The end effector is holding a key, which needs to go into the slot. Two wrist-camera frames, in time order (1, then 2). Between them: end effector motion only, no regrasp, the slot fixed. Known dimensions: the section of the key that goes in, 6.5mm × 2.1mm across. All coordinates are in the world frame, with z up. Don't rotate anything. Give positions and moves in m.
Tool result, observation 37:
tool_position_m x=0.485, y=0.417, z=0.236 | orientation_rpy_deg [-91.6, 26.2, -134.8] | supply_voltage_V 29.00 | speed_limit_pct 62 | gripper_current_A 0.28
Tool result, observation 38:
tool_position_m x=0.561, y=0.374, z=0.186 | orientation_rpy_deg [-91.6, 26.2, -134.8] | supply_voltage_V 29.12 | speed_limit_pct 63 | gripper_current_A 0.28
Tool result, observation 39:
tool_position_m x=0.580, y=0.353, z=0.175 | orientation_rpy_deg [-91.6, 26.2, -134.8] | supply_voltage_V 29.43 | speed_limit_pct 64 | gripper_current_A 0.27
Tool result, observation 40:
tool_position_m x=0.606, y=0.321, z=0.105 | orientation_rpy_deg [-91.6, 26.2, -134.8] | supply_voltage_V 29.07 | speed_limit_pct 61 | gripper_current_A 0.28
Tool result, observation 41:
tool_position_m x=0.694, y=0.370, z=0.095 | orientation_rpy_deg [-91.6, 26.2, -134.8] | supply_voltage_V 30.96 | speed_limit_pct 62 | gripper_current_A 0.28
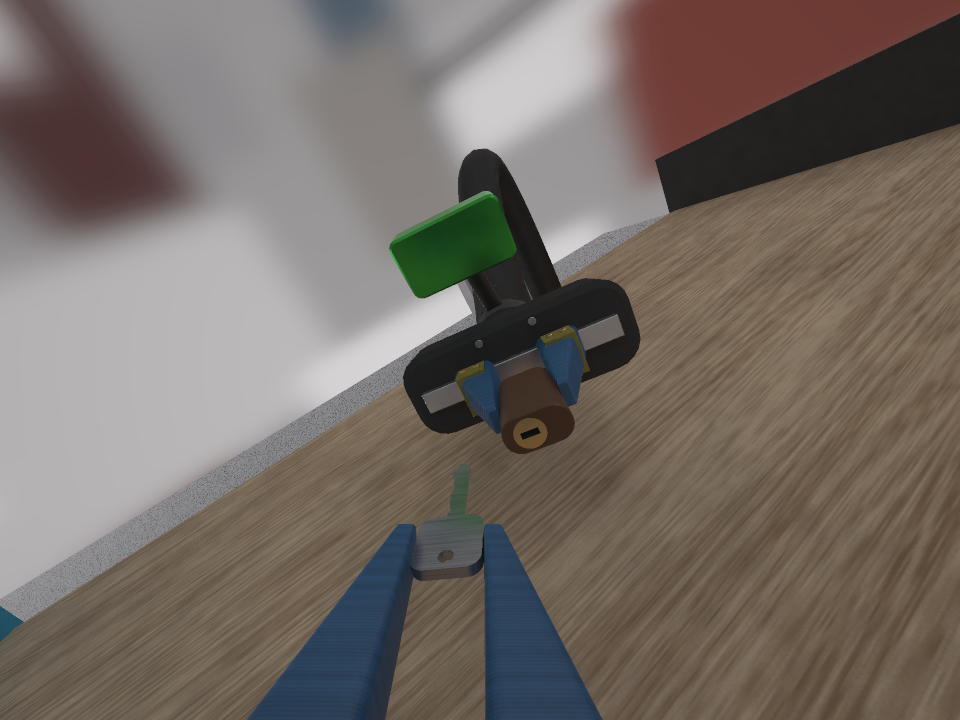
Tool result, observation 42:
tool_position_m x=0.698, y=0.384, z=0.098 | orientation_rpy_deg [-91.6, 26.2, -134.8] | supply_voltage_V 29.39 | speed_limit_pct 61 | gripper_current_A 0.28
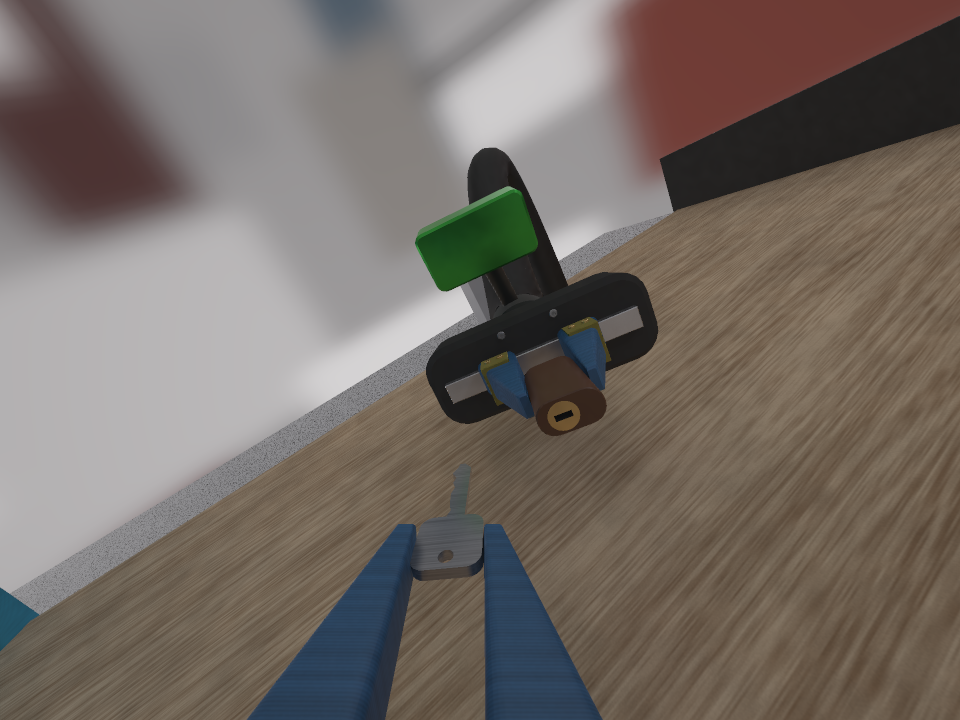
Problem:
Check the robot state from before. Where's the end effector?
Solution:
x=0.698, y=0.384, z=0.098
